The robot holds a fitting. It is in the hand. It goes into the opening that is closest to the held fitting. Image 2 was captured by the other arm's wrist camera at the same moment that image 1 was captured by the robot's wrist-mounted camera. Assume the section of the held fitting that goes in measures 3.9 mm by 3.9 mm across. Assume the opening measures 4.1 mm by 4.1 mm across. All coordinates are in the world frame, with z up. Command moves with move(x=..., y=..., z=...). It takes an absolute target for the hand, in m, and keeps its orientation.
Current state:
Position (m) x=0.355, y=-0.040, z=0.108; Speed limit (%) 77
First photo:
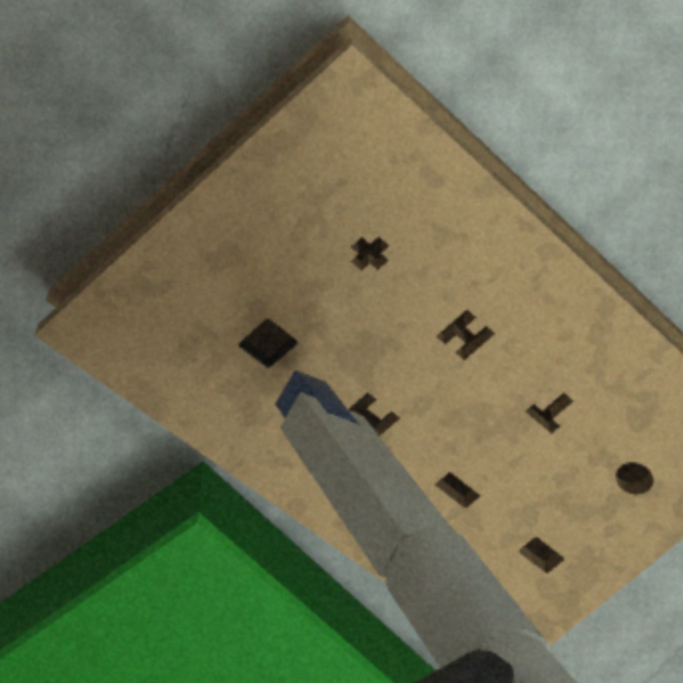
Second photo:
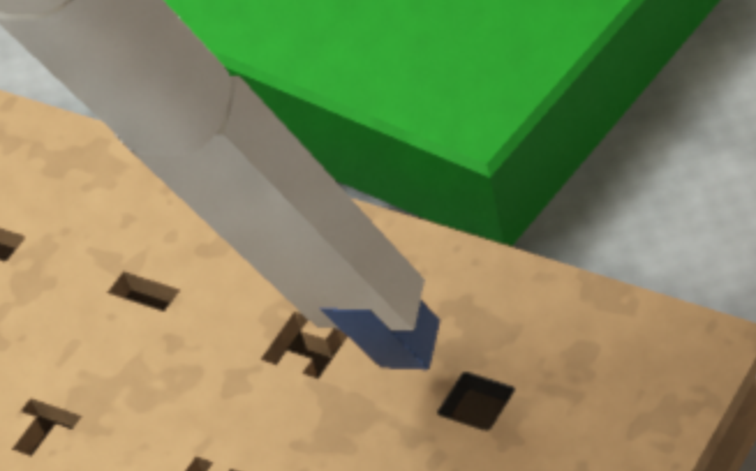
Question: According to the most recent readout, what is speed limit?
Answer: 77%
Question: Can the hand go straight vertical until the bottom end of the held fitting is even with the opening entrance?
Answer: move(x=0.355, y=-0.040, z=0.104)
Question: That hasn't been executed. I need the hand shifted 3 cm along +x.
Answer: move(x=0.385, y=-0.040, z=0.108)
